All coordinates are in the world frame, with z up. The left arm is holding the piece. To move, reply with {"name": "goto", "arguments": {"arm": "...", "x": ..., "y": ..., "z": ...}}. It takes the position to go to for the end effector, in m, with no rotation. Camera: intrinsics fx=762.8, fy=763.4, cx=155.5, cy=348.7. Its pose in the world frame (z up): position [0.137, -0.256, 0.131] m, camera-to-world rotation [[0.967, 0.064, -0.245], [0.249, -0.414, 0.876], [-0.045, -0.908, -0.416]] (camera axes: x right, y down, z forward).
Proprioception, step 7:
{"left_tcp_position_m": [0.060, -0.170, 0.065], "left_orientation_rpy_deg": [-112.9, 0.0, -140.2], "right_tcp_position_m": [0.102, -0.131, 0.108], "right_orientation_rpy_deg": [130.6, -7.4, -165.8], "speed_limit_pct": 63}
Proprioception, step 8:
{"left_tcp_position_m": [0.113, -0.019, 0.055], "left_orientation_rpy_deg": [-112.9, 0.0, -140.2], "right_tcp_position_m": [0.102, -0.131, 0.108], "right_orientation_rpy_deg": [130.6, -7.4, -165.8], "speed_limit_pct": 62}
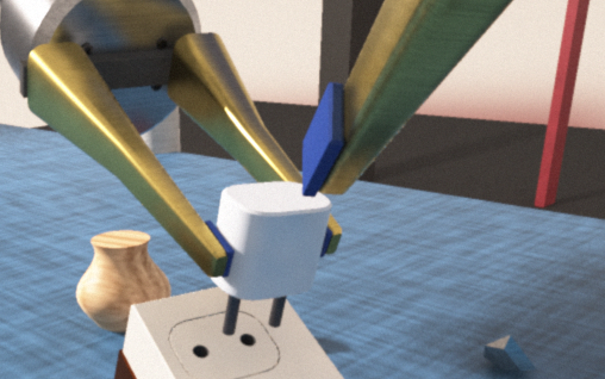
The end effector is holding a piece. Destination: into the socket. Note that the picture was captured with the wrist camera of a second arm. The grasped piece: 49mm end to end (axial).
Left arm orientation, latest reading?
[-112.9, 0.0, -140.2]
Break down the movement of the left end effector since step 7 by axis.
[0.053, 0.151, -0.010]
